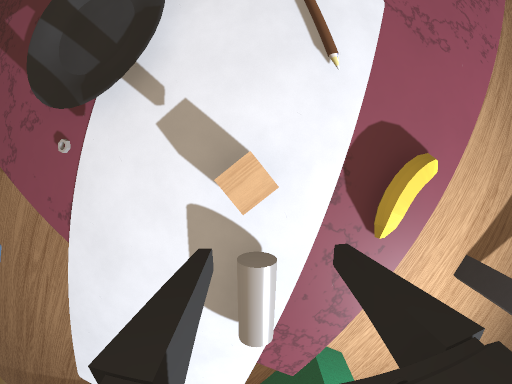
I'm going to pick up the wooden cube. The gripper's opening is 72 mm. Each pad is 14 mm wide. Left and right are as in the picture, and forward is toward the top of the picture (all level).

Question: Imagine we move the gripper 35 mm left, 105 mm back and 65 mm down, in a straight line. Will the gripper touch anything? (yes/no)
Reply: yes
